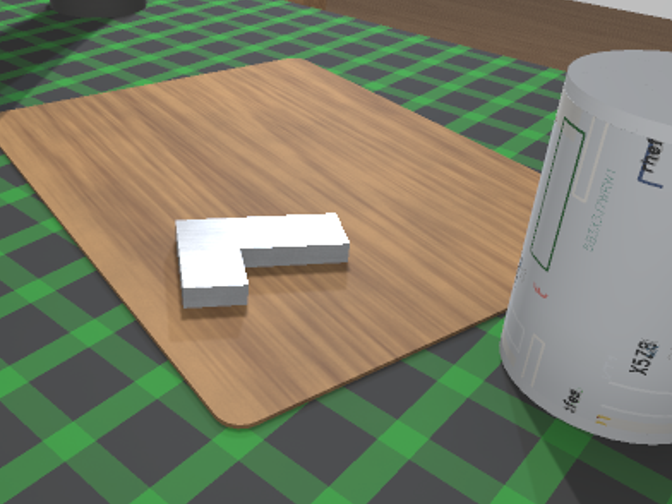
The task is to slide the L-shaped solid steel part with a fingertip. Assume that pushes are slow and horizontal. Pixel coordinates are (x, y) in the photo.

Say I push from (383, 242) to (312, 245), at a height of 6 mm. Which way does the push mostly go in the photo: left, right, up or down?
left

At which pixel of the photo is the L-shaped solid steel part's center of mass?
(248, 250)

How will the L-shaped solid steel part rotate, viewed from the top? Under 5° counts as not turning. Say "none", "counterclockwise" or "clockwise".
none
